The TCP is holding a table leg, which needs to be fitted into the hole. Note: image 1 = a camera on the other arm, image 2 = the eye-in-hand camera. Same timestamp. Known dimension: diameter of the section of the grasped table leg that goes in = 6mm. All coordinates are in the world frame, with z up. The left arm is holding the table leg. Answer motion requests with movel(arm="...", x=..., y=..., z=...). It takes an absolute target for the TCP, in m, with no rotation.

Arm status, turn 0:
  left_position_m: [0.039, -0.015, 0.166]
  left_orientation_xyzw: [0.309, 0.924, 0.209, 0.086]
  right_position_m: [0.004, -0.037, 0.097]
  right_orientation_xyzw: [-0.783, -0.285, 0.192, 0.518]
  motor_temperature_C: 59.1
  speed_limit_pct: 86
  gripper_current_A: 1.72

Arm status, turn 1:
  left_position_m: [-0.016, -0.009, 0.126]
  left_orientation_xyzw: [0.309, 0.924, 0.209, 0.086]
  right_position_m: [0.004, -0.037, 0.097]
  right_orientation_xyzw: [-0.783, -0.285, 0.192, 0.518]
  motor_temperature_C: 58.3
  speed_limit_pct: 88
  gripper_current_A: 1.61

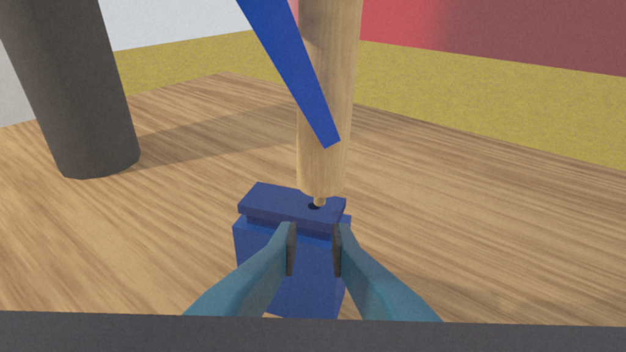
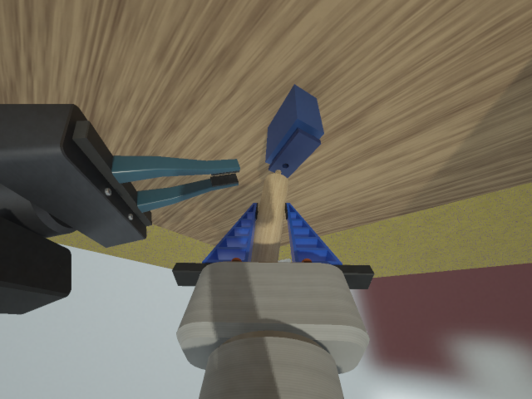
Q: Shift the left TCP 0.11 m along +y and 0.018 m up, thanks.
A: movel(arm="left", x=-0.016, y=0.101, z=0.144)

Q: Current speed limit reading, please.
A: 88%

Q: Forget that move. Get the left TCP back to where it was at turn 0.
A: movel(arm="left", x=0.039, y=-0.015, z=0.166)
